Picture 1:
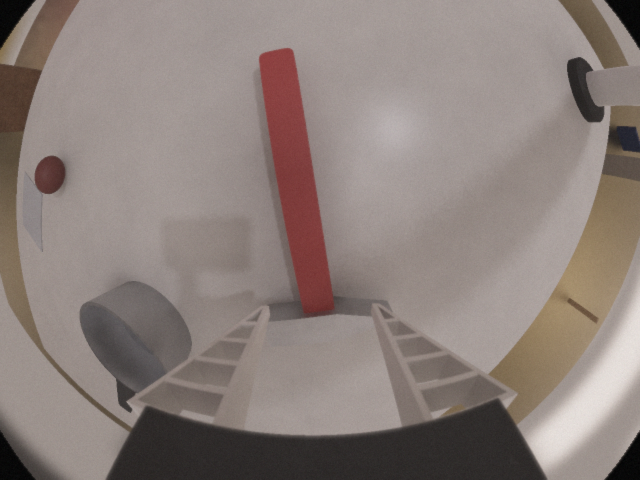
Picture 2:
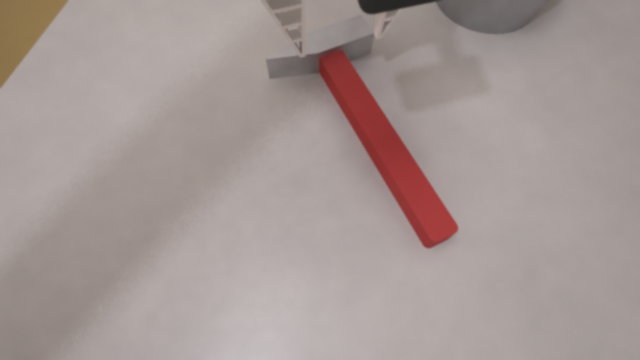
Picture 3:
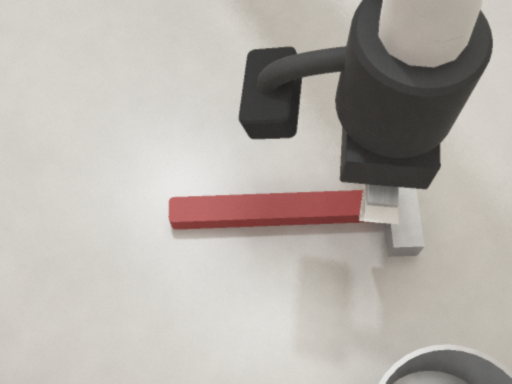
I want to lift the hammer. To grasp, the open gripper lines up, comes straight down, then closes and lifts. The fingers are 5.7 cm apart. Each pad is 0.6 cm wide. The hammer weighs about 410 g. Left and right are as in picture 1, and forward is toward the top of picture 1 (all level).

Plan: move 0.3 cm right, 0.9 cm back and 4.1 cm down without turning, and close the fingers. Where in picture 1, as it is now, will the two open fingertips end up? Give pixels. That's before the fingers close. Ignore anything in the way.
(285, 289) and (363, 288)

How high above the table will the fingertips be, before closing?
1.0 cm

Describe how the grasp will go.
It's held firmly, and lifts cleanly.
